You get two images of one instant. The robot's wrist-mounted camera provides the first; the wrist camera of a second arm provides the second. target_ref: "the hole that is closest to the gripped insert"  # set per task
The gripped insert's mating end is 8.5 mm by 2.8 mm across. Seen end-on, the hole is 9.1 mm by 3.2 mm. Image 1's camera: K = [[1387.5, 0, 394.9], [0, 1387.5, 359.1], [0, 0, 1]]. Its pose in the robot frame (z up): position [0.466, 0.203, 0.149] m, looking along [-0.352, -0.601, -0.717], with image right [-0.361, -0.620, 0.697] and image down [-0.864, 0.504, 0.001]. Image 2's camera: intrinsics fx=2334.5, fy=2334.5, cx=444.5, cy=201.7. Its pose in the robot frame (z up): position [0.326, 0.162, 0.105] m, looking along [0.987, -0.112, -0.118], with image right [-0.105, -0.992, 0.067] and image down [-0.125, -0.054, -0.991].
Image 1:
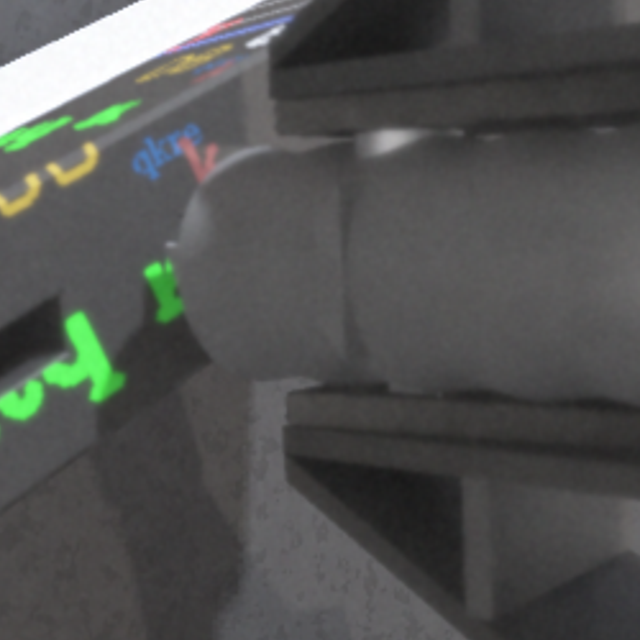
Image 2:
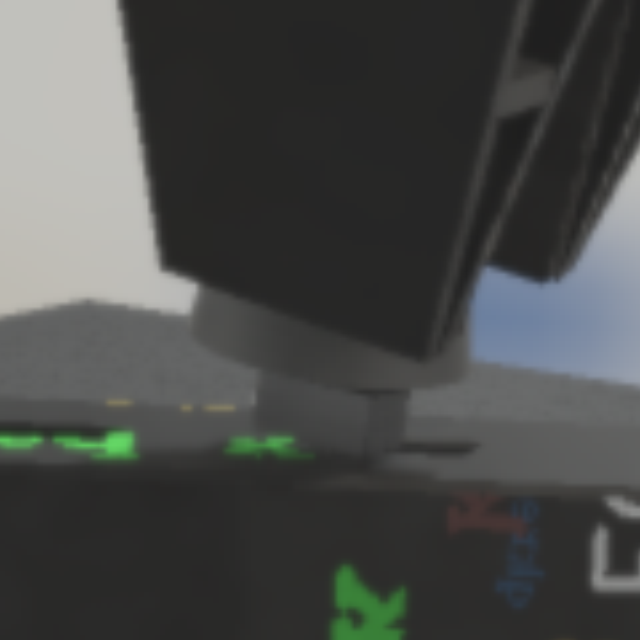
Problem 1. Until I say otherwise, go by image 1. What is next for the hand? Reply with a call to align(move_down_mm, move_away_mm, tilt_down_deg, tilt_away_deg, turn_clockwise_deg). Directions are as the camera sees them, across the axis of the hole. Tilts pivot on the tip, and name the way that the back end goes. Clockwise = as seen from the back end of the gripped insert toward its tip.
align(-3.4, 3.5, -3, -6, -25)
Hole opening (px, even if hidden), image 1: (243, 208)
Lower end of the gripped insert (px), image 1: (212, 264)
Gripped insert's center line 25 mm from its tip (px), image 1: (546, 264)
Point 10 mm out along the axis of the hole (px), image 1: (346, 195)
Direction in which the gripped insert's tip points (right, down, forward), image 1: [-0.77, -0.04, 0.63]
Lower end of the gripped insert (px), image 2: (315, 437)
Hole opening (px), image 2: (398, 445)
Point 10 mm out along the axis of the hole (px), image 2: (410, 258)
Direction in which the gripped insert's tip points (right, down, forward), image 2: [-0.15, 0.97, 0.20]
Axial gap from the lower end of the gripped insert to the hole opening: 1 mm
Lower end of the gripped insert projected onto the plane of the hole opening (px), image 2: (315, 449)
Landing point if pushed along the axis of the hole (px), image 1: (205, 265)
